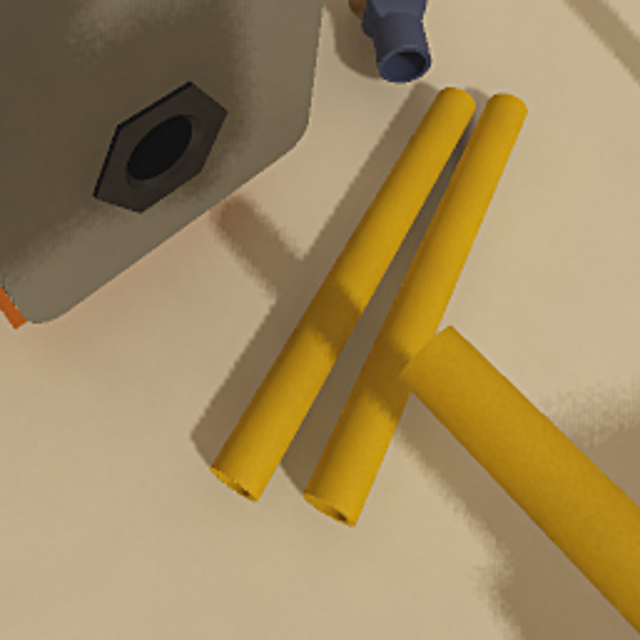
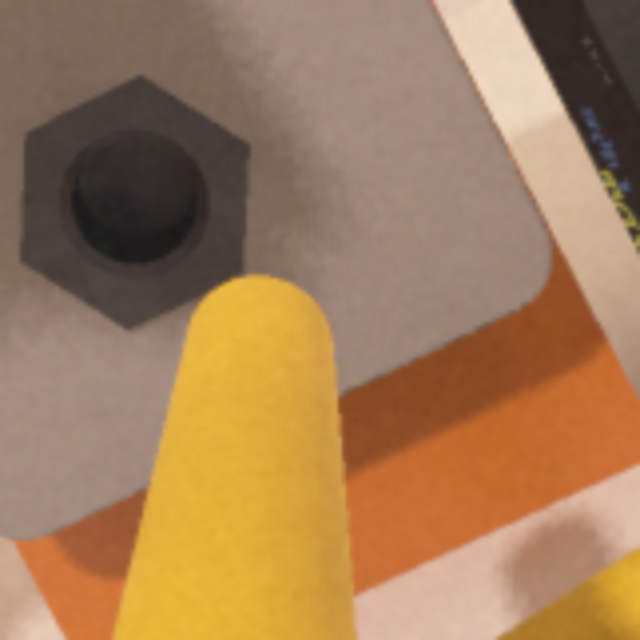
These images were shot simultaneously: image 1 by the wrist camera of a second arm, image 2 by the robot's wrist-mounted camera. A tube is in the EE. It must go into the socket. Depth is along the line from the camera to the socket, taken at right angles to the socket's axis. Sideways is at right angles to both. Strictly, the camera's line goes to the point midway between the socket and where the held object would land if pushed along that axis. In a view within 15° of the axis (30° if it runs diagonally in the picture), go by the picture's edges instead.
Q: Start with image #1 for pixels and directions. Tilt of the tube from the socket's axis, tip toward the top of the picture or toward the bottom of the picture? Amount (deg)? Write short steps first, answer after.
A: Tip at (425, 352)
30 mm back along its center line: (571, 499)
If it were straight, that would be at (575, 493)
The difference has a component of 7.9 px toward the bottom of the picture
At about 6.52 px/mm, that's 7.9 / 6.52 = 1.2 mm
Its tail end leans asin(1.2 / 30) = 2° that way, so its tip points toward the top of the picture
So: 2° up
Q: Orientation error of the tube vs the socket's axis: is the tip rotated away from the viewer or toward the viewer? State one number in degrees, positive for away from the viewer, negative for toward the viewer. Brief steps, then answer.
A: Tip at (425, 352)
30 mm back along its center line: (571, 499)
If it were straight, that would be at (575, 493)
The difference has a component of 1.9 px toward the viewer
At about 1.21 px/mm, that's 1.9 / 1.21 = 1.6 mm
Its tail end leans asin(1.6 / 30) = 3° that way, so its tip points away from the viewer
So: 3
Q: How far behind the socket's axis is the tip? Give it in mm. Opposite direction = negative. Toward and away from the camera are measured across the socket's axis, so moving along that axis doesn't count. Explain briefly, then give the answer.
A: Tip at (425, 352), socket at (165, 153)
Gap along the axis ≈ 58.9 mm
Pushed straight in, it lands at (209, 147)
Its miss has a component of 27.3 px away from the viewer
Scale that way ≈ 2.52 px/mm
Offset = 27.3 / 2.52 = 10.8 mm
So: 10.8
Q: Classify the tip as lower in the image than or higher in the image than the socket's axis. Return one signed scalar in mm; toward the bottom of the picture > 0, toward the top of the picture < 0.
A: -6.9
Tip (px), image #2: (259, 347)
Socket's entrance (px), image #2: (134, 204)
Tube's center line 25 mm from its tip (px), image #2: (252, 437)
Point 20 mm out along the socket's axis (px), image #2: (128, 237)
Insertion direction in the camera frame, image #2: [0.09, -0.08, 0.99]
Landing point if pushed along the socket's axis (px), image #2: (237, 218)
